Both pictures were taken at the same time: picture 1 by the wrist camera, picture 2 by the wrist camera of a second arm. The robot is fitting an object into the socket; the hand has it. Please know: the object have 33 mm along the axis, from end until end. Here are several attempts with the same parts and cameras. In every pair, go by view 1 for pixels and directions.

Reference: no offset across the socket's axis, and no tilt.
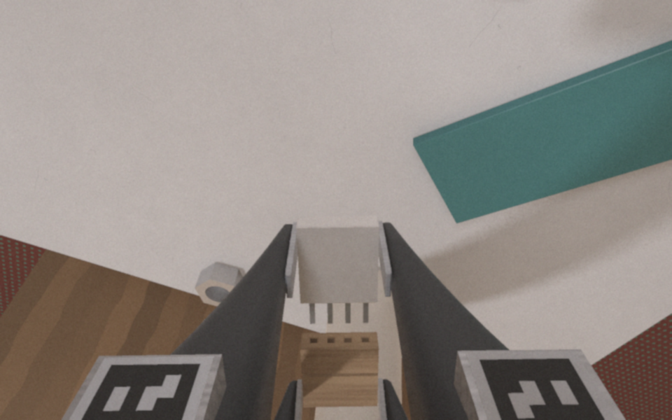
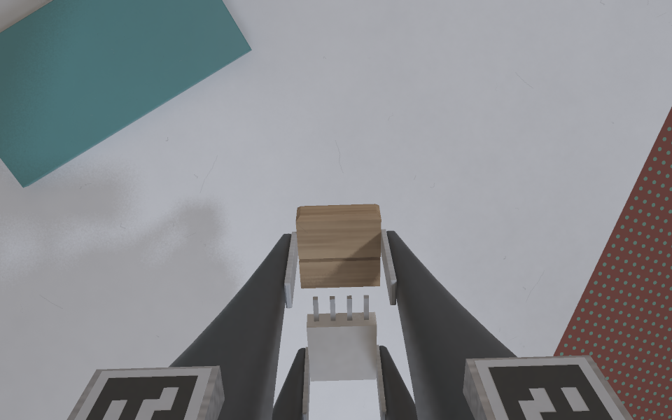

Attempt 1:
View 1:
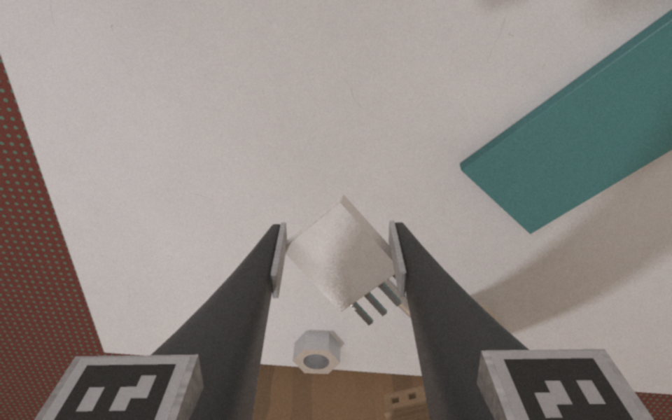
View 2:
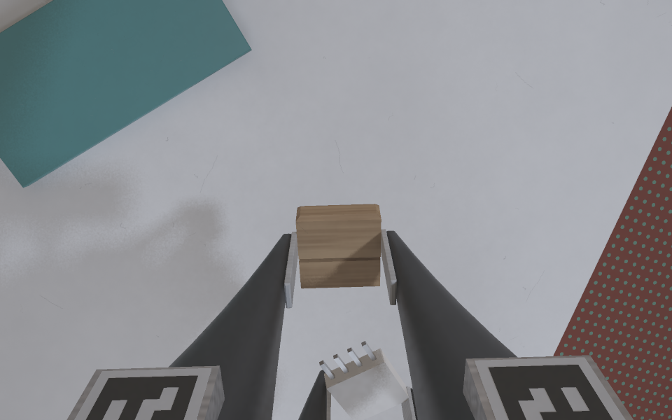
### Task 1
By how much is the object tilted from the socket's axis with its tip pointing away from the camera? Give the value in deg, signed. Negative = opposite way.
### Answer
-9

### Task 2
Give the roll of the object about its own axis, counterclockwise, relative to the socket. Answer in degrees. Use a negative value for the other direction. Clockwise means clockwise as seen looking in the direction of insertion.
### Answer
-8
